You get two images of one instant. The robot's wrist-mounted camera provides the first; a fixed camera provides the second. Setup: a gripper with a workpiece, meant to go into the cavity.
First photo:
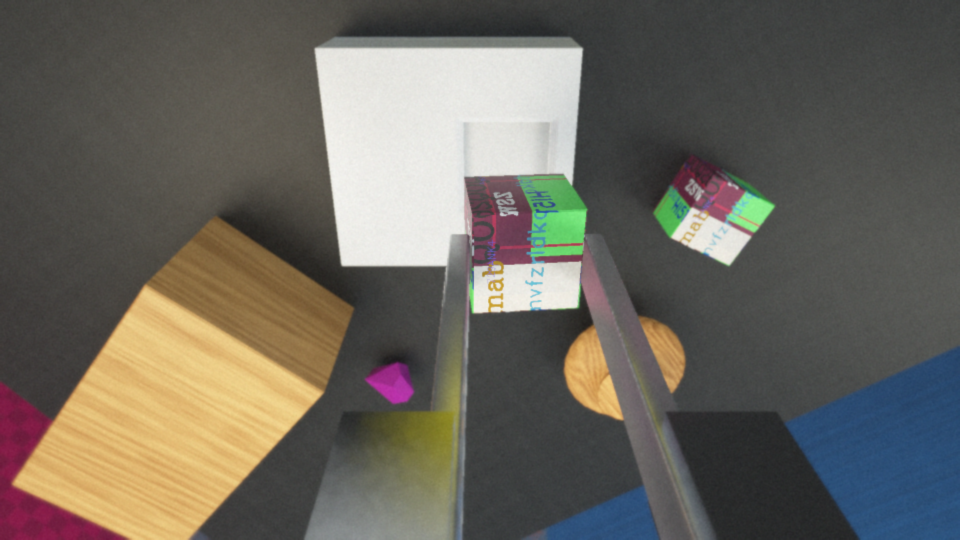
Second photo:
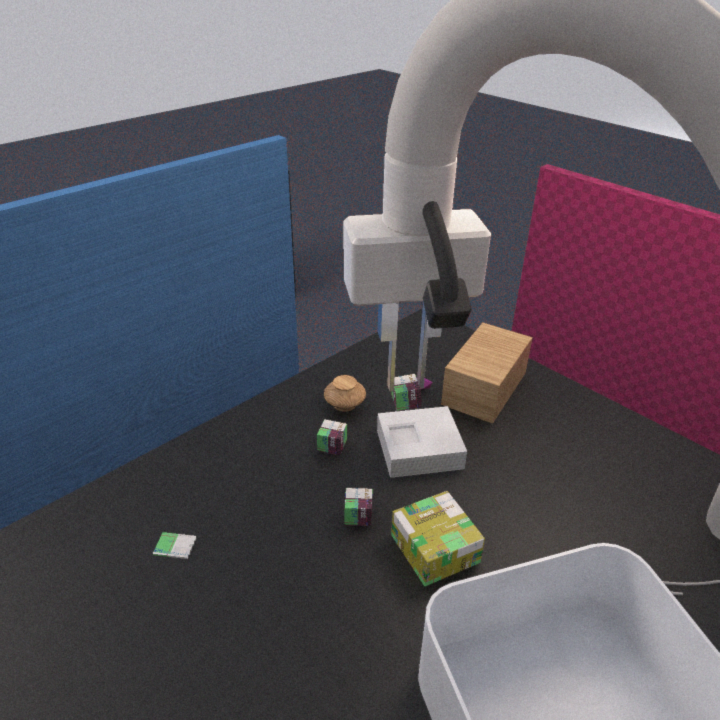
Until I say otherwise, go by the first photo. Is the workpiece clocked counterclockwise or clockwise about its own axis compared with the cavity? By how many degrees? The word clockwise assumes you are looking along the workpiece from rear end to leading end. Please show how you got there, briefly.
Across its leading end, its midline runs from [464, 222] to [559, 218]
Matched to the cavity, that would run from [464, 222] to [559, 218]
So it's rolled about 0°
Answer: 0 degrees
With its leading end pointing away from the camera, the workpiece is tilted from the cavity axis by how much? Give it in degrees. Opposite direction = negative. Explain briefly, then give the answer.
If it were straight, the workpiece would be seen about 23° from end-on
It's seen about 25° from end-on
Its rear end leans 25 - 23 = 2° away from the camera, so its leading end points towards the camera
Answer: -2
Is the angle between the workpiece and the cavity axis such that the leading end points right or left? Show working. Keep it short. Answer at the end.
Leading end at [512, 220]
20 mm back along its center line: [525, 255]
If it were straight, that would be at [516, 255]
The difference has a component of 8.5 px right
At about 4.36 px/mm, that's 8.5 / 4.36 = 1.9 mm
Its rear end leans asin(1.9 / 20) = 5° that way, so its leading end points left
Answer: left
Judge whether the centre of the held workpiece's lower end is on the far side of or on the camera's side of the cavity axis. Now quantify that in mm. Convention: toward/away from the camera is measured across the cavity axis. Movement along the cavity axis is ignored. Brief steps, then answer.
The first photo: leading end at [512, 220], cavity at [506, 166]
The second photo: leading end at [406, 401], cavity at [404, 433]
Let g be the gap along the axis, d the offset away from the first photo's camera, and s the offset to the right in the first photo
s ≈ -0.2 mm
In the first photo it looks 13.9 mm out along the axis: 0.31 g + 0.95 d = 13.9
In the second photo it looks 31.6 mm out along the axis: 0.74 g + 0.61 d - 0.27 s = 31.6
Solving: g = 41.8 mm, d = 1.0 mm
Answer: far side, 1.0 mm
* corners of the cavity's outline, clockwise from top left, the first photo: [462, 123], [552, 123], [547, 207], [463, 207]
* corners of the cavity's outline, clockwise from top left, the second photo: [388, 426], [414, 423], [420, 441], [394, 443]
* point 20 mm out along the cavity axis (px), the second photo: [405, 418]
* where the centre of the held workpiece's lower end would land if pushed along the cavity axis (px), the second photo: [404, 432]
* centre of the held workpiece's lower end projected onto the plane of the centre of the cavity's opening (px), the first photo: [506, 169]
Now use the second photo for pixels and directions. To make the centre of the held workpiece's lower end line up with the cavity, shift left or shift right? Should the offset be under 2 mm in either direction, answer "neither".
neither
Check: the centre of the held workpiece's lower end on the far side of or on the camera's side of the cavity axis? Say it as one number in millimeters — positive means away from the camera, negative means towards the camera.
0.8
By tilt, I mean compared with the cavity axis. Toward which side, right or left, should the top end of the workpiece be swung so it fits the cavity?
right
